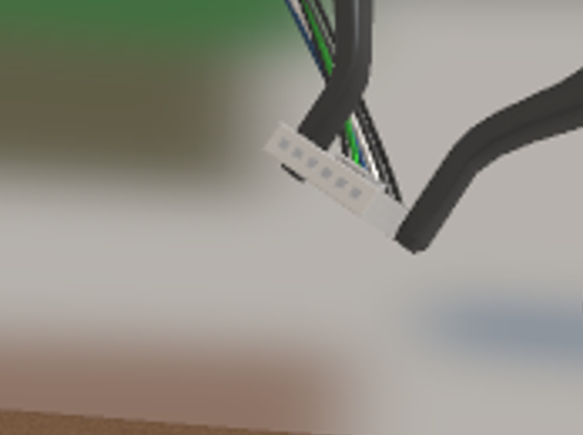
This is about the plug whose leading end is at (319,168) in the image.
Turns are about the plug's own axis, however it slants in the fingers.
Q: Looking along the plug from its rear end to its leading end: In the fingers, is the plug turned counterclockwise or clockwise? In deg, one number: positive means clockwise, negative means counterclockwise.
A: -2
